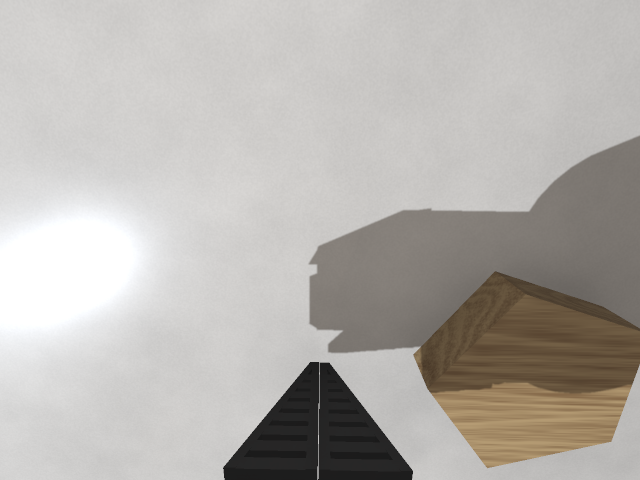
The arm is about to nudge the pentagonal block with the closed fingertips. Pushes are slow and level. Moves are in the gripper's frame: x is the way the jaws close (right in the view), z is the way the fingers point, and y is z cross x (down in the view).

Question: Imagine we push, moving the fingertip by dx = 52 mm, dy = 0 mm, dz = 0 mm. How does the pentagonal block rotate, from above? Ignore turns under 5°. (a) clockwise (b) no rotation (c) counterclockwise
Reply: b
